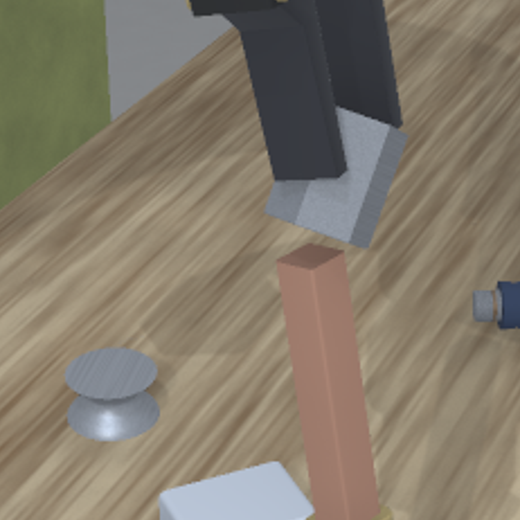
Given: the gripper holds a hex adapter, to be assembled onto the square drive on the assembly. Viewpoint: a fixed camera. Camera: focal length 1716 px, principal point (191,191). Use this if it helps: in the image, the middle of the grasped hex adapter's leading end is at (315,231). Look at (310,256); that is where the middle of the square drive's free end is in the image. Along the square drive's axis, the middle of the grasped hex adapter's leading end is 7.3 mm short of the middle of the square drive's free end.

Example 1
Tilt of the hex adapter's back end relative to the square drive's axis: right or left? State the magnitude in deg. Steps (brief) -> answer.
Leading end at (315,231)
20 mm back along its center line: (342,154)
If it were straight, that would be at (304,155)
The difference has a component of 38.3 px right
At about 4.12 px/mm, that's 38.3 / 4.12 = 9.3 mm
Its back end leans asin(9.3 / 20) = 28° that way, so its leading end points left
Answer: Right, 28°

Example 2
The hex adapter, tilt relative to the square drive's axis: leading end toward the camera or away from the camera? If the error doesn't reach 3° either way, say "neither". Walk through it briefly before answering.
If it were straight, the hex adapter would be seen about 68° from end-on
It's seen about 89° from end-on
Its back end leans 89 - 68 = 21° away from the camera, so its leading end points toward the camera
Answer: Toward

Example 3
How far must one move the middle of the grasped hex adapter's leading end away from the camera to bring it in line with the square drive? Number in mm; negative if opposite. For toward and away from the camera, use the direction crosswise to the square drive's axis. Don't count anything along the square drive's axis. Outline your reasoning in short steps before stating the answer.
Leading end at (315,231), square drive at (310,256)
Gap along the axis ≈ 7.3 mm
Pushed straight on, it lands at (319,258)
Its miss has a component of 3.7 px toward the camera
Scale that way ≈ 1.55 px/mm
Offset = 3.7 / 1.55 = 2.4 mm
Answer: +2.4

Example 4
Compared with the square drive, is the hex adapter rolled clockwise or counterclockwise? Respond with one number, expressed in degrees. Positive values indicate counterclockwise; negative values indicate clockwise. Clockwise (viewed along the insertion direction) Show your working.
Across its leading end, its midline runs from (274,216) to (358,246)
Matched to the square drive, that would run from (281,218) to (351,244)
So it's rolled about 17° counterclockwise
Answer: +17

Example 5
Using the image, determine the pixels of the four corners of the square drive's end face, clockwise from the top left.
(274,261), (308,242), (346,251), (311,270)

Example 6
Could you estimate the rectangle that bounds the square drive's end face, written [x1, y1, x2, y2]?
[274, 242, 346, 270]

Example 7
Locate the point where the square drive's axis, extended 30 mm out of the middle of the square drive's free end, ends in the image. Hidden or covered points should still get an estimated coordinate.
(293,142)
